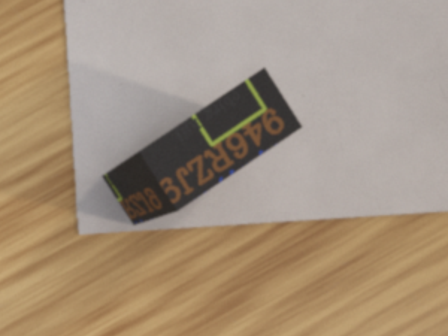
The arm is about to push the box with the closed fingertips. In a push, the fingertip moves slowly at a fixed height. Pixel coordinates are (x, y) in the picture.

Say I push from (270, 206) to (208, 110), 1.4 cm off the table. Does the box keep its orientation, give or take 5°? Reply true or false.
false
